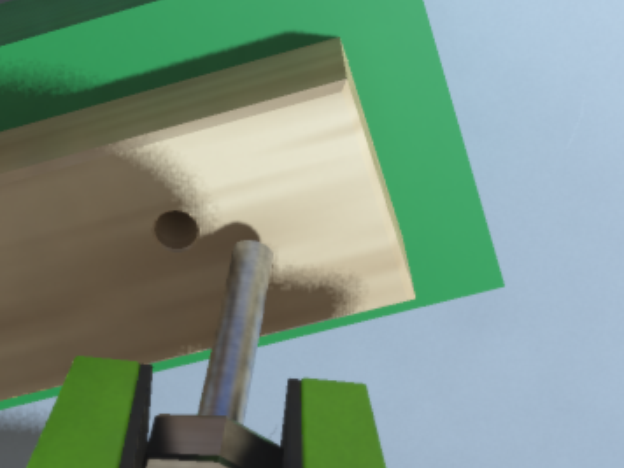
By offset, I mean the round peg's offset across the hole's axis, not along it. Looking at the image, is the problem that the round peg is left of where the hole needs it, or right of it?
It's right of it.
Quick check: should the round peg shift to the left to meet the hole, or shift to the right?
It should shift to the left.
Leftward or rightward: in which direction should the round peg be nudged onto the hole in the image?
Leftward
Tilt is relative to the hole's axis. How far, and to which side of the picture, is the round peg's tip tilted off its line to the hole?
6° to the right
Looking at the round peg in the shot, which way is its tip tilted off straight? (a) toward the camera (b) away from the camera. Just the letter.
a
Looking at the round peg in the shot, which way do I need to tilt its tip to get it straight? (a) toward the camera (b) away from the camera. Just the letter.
b
